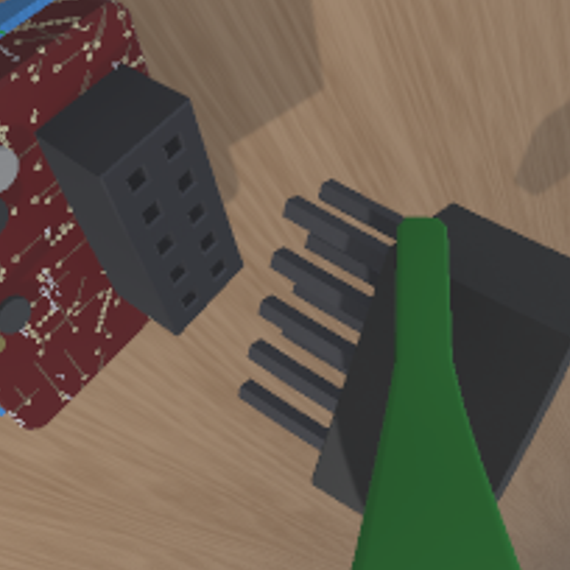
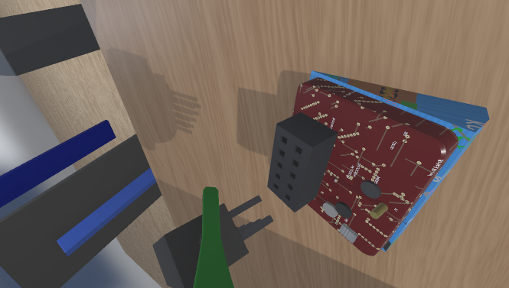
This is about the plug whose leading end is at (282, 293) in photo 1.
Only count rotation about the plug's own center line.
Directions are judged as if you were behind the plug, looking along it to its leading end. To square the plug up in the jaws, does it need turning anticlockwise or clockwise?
anticlockwise

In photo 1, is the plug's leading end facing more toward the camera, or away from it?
away

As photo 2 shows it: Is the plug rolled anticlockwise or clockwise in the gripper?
clockwise

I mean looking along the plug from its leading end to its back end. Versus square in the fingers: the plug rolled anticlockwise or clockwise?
anticlockwise
